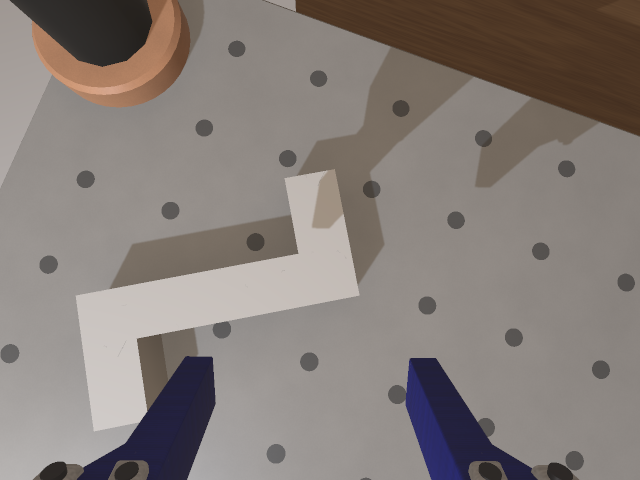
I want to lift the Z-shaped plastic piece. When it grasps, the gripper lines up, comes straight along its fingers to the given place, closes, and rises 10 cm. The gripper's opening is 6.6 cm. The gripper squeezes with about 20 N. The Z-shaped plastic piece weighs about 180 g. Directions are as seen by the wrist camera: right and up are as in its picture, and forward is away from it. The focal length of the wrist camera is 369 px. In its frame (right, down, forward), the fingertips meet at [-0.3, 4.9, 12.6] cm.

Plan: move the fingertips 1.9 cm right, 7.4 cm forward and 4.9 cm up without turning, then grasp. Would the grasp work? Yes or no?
No
